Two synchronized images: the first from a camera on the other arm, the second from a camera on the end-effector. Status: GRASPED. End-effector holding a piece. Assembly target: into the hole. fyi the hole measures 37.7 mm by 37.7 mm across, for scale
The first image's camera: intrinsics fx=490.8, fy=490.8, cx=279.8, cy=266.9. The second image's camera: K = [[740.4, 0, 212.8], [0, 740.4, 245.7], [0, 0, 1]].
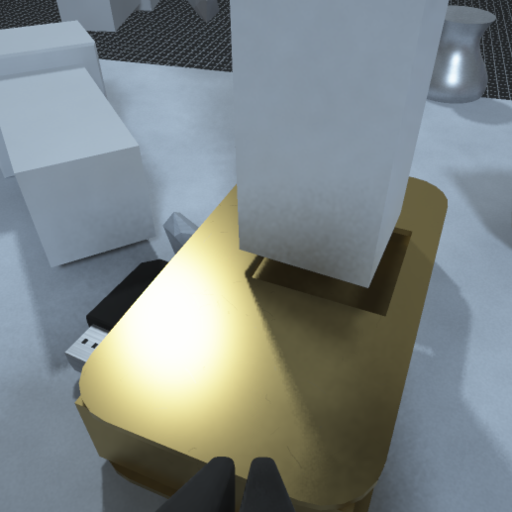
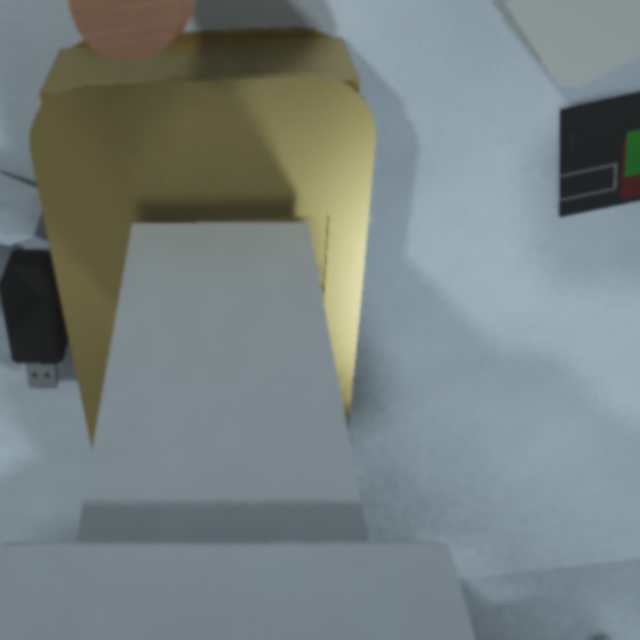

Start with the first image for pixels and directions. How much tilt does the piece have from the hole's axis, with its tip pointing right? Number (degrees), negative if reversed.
0
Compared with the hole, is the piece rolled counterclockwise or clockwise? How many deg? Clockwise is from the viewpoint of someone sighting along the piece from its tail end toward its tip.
clockwise, 2°
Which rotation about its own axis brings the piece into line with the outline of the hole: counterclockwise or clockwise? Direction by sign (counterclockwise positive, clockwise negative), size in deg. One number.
2
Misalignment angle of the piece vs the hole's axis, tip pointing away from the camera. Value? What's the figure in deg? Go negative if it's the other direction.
-1
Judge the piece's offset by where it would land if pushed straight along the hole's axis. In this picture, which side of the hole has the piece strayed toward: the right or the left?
It has strayed toward the left.
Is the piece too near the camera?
No
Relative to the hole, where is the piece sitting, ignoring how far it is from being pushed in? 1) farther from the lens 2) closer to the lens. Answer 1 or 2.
1
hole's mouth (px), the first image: (335, 252)
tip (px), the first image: (324, 230)
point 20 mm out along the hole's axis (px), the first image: (343, 194)
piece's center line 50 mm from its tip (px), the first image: (343, 49)
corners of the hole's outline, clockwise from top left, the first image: (296, 203), (412, 231), (385, 316), (248, 276)
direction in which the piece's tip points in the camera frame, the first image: [-0.03, 0.75, 0.66]
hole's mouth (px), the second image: (241, 288)
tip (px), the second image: (220, 292)
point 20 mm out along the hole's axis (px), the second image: (244, 348)
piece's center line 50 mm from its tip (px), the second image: (221, 480)
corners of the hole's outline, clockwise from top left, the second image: (151, 221), (329, 215), (321, 346), (165, 351)
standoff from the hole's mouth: 4.7 mm
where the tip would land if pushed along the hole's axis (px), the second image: (220, 279)
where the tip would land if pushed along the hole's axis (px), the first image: (322, 242)
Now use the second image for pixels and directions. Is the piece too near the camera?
Yes
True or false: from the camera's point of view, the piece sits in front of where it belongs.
True
